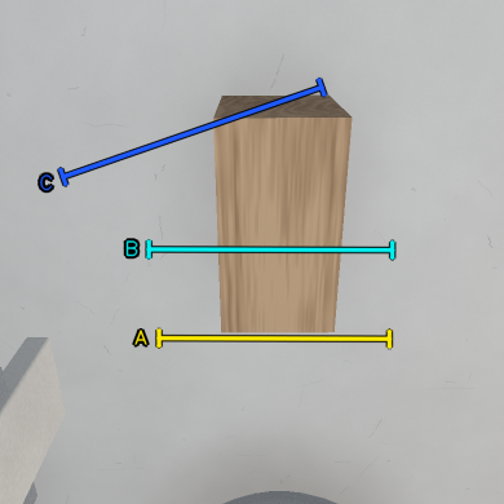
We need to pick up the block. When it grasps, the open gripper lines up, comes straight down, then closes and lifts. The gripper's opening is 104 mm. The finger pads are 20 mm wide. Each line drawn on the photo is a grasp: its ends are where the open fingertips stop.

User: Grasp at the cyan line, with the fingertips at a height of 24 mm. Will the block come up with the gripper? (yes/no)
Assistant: yes
